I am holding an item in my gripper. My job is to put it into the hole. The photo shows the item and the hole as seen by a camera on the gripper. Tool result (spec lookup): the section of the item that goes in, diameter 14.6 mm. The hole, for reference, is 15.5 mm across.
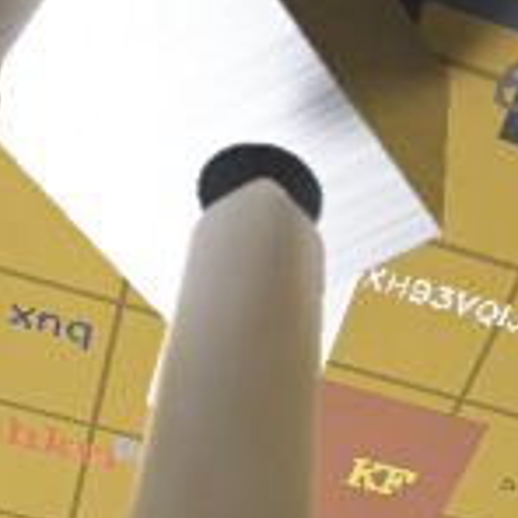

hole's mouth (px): (259, 197)
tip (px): (264, 192)
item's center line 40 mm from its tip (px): (234, 422)
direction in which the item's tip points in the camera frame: [-0.05, -0.61, 0.79]
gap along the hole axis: 7.0 mm
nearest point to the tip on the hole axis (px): (251, 230)
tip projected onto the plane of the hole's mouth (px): (272, 159)
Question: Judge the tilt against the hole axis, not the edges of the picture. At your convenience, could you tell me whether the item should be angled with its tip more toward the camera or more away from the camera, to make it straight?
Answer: Toward
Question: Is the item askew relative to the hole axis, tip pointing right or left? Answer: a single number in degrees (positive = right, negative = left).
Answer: -4
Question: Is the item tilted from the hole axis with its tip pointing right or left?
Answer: left
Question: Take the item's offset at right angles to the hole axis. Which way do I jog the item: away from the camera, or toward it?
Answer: away
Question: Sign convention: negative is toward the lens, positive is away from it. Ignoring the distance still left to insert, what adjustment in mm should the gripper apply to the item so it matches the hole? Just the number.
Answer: 5.7
